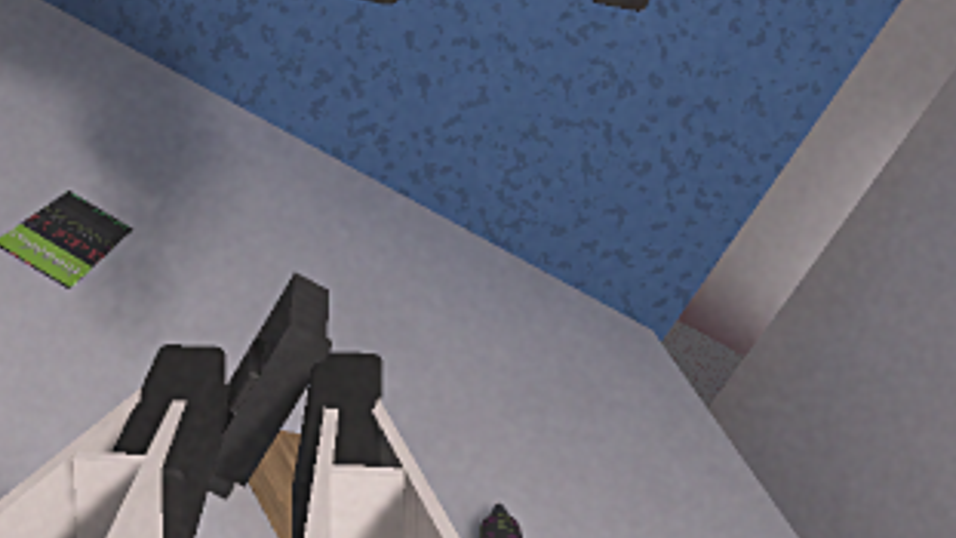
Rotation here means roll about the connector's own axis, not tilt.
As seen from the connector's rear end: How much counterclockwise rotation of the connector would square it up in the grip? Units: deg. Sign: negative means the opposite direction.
+29
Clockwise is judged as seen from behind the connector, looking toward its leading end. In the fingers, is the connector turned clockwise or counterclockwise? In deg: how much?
29° clockwise
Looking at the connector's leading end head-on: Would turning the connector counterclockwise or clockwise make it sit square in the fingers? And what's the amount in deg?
29° clockwise
